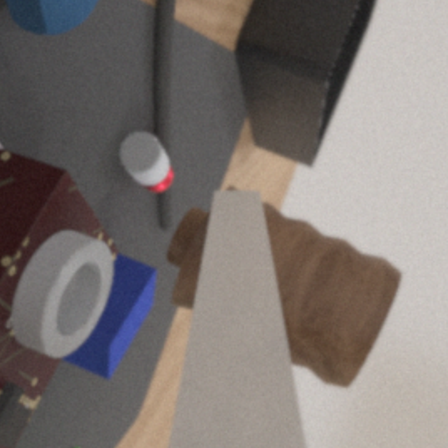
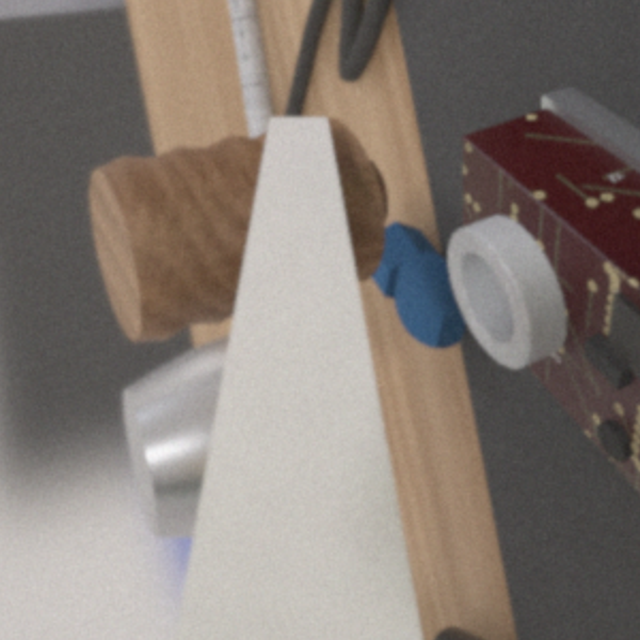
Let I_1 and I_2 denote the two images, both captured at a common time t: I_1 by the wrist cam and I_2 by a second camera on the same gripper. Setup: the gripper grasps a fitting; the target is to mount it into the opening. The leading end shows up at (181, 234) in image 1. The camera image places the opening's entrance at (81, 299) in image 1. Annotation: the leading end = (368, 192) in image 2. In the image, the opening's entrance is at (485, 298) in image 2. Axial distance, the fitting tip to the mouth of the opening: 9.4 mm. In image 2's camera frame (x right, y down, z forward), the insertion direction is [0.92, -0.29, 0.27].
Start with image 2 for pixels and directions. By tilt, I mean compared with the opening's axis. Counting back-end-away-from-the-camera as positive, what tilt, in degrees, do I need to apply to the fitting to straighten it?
10 degrees
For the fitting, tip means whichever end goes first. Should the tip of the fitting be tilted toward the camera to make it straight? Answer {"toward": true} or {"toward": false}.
{"toward": true}
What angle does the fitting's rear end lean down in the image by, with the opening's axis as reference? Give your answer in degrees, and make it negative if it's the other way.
-4
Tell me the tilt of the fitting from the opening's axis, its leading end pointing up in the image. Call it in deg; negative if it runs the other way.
-4
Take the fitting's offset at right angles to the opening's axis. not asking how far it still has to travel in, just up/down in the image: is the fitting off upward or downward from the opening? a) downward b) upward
b
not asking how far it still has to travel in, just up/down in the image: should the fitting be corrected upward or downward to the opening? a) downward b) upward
a
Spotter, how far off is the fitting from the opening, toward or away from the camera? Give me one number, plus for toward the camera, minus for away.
-10.6 mm
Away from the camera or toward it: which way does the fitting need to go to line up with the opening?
toward
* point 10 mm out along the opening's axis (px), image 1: (122, 315)
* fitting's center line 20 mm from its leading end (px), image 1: (257, 272)
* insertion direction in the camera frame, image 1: [-0.92, -0.29, 0.27]
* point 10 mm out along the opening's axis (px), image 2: (435, 318)
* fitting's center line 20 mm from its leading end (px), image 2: (272, 215)
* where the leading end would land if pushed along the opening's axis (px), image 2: (412, 177)
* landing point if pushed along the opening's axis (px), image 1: (145, 222)
